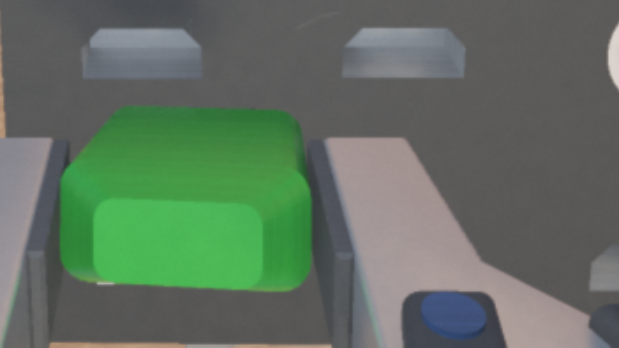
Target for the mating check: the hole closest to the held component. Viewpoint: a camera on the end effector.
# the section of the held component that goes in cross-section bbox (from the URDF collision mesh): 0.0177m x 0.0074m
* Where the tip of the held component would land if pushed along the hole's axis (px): (206, 71)
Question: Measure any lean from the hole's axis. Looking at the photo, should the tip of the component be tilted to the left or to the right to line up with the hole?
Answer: To the left.
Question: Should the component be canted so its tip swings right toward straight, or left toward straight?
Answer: Left
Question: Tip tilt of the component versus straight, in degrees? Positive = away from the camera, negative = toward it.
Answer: +17°
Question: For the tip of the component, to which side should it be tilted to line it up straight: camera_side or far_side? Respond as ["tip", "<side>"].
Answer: ["tip", "camera_side"]
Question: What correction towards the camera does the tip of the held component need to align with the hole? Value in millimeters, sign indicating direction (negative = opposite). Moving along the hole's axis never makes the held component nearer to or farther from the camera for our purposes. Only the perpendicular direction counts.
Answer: 3
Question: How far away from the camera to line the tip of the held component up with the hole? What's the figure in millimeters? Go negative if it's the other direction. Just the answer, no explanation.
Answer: -3
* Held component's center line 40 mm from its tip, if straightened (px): (221, 342)
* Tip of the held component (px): (209, 135)
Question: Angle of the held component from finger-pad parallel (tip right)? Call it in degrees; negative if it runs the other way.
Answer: 5
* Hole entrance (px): (141, 53)
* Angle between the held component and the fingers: 18 degrees
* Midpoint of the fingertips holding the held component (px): (188, 180)
